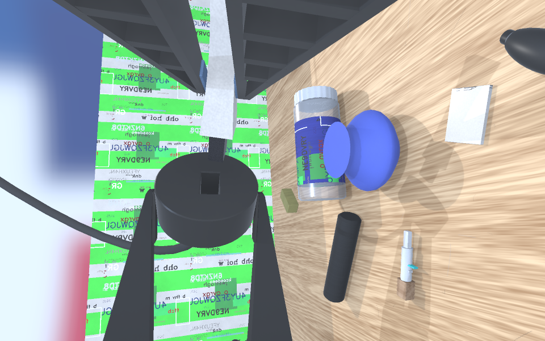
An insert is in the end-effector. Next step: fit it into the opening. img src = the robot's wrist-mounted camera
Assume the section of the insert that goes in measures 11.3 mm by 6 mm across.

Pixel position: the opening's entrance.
[210, 182]
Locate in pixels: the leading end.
[217, 155]
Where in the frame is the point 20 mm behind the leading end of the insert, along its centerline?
[220, 109]
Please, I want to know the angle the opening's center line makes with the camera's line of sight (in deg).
48
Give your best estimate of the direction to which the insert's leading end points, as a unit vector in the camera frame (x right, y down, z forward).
[-0.16, 0.85, 0.50]
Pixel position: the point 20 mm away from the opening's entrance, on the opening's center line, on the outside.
[212, 141]
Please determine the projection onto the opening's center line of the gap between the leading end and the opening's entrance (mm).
6.8
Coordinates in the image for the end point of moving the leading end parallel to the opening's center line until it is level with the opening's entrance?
[216, 168]
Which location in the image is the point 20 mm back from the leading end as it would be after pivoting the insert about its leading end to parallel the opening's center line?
[220, 112]
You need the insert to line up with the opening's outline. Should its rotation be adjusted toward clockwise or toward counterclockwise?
It should be adjusted toward counterclockwise.
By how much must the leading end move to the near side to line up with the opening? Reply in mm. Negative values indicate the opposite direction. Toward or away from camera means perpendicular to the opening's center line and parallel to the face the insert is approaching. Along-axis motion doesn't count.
9.4
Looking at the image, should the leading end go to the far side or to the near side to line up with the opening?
near side
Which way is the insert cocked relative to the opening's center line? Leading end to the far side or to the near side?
near side
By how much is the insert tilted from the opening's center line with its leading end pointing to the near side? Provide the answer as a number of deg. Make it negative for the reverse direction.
9
